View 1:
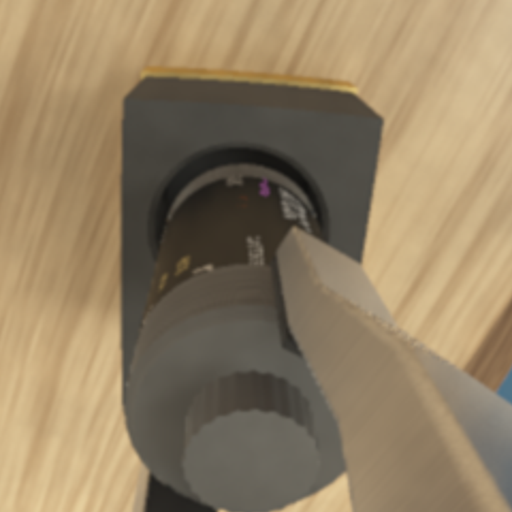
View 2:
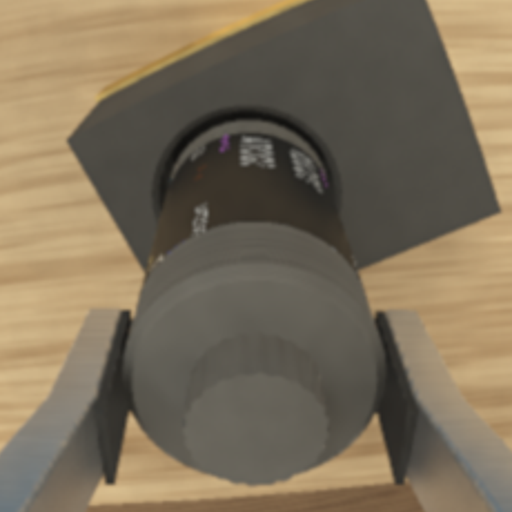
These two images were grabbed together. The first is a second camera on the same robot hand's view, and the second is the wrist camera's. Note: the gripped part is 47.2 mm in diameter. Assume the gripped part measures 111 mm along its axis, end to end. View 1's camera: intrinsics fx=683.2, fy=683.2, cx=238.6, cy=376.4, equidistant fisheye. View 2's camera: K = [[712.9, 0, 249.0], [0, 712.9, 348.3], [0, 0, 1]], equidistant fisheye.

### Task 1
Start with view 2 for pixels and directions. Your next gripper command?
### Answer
It's lined up and straight, so slide it straight in.
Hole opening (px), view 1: (238, 231)
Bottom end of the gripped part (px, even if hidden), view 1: (241, 235)
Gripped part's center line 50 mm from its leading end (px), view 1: (244, 306)
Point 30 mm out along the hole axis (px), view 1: (239, 268)
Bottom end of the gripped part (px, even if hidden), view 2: (248, 195)
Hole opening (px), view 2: (247, 198)
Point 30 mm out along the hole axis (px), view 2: (248, 237)
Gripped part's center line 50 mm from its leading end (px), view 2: (250, 268)
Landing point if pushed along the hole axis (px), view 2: (248, 194)
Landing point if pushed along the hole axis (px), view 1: (241, 234)
